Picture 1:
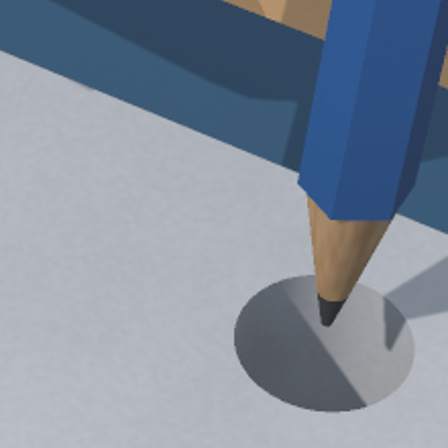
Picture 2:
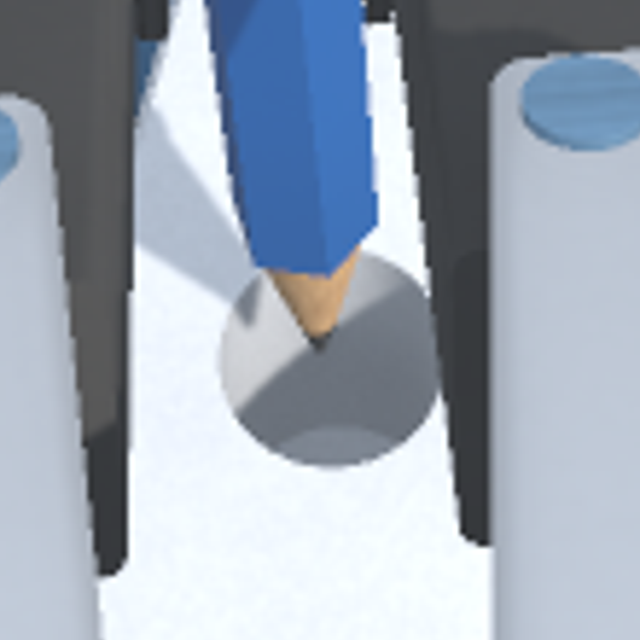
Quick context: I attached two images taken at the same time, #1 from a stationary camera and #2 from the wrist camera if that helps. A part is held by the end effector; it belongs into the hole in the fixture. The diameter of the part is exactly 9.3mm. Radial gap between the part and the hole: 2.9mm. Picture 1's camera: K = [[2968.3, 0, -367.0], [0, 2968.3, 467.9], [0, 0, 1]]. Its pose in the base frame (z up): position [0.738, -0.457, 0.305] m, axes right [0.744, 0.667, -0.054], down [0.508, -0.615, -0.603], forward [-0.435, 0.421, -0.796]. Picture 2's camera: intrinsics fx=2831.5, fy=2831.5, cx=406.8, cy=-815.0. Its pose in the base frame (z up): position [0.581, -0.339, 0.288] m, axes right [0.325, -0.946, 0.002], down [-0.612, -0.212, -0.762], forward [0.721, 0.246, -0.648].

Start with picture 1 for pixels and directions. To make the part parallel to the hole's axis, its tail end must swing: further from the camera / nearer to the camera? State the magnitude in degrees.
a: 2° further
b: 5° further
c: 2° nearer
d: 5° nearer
c

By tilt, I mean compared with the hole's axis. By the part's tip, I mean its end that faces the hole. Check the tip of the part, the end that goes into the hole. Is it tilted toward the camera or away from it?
Toward the camera

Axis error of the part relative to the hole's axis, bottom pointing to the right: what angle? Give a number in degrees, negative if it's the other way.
0

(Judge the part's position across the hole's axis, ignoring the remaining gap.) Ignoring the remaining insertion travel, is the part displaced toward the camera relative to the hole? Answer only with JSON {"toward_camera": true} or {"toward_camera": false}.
{"toward_camera": false}

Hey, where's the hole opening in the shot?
(323, 342)

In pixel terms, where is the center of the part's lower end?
(326, 322)

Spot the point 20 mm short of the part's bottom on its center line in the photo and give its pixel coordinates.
(362, 154)

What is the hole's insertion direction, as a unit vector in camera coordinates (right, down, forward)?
[0.05, 0.60, 0.80]

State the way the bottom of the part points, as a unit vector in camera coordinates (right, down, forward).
[0.04, 0.63, 0.78]

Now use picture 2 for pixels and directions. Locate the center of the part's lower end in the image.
(320, 345)

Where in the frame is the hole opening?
(333, 354)

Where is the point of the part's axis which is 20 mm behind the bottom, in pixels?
(302, 182)

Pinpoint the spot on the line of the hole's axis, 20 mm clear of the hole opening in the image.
(328, 193)

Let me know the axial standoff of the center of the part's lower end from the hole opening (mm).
1.6 mm

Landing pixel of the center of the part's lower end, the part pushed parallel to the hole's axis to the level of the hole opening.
(320, 357)

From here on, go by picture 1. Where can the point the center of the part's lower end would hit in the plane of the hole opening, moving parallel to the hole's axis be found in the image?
(324, 334)
